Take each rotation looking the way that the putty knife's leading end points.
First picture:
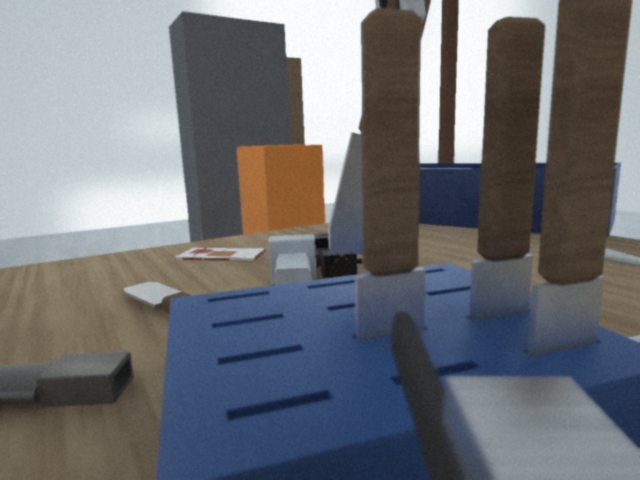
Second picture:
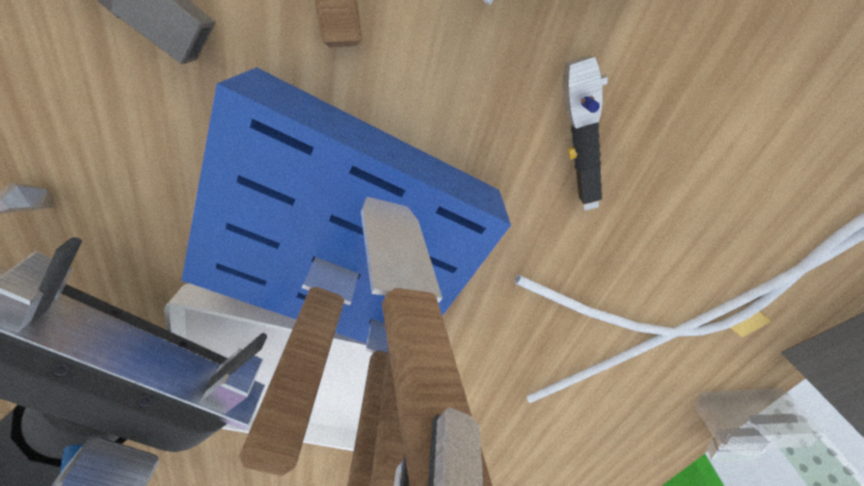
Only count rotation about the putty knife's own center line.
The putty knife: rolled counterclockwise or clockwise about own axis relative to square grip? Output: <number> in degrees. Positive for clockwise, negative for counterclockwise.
-4
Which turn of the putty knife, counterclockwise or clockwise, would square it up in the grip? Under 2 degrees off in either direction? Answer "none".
Clockwise
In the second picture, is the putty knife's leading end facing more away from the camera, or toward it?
Away
